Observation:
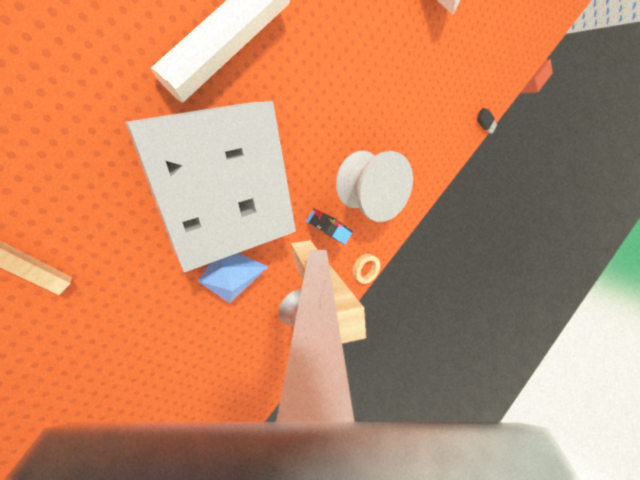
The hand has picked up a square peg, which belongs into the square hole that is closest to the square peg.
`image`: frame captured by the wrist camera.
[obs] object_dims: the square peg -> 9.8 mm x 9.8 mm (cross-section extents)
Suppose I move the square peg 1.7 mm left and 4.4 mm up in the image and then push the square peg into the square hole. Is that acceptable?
No. Tilt the square peg's back end 18.6 degrees right and 7.7 degrees down in the image, pivoting on its tip. Turn it 5.7 degrees counterclockwise, as seen from its back end. Then make that move, and slide it straight in.
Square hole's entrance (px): [247, 207]
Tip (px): [301, 250]
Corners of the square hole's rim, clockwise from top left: [237, 202], [253, 197], [256, 212], [241, 217]
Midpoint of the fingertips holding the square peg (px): [318, 268]
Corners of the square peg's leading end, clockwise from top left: [291, 243], [310, 240], [312, 258], [293, 261]
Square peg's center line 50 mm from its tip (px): [325, 288]
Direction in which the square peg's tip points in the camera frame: [-0.22, -0.24, 0.94]
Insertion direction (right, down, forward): [-0.53, -0.32, 0.79]
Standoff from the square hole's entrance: 74.7 mm
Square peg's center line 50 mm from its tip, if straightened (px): [363, 295]
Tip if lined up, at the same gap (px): [298, 243]
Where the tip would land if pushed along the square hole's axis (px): [250, 213]
